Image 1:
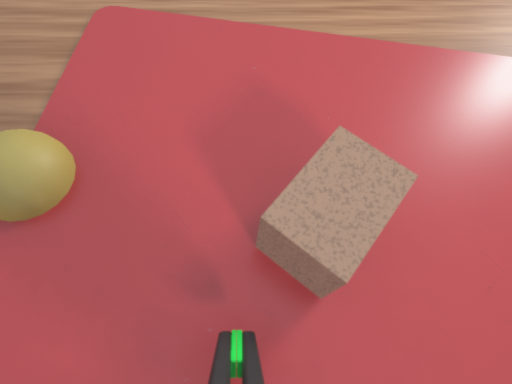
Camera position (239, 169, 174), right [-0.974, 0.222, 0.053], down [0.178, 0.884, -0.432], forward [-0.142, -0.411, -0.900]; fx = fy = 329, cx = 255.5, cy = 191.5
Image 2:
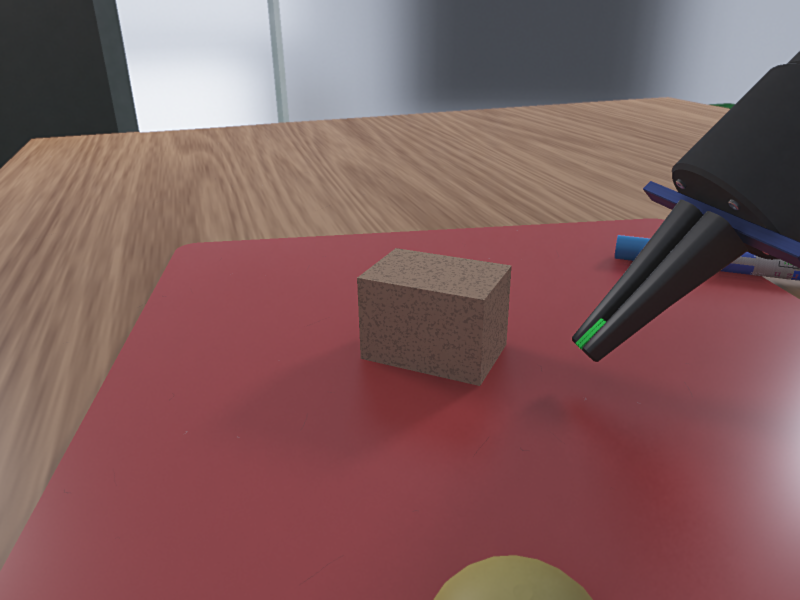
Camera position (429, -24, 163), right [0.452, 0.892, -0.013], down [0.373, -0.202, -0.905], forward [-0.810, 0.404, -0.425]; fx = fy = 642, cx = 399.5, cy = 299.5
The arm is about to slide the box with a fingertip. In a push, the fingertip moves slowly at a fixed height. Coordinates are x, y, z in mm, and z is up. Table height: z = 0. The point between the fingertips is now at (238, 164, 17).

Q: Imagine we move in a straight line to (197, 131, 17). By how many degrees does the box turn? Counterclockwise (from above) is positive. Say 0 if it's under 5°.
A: 0

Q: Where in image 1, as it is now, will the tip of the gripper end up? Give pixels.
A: (304, 246)

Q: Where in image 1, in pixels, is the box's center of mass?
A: (330, 214)

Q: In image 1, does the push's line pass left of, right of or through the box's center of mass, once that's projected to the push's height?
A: Through it
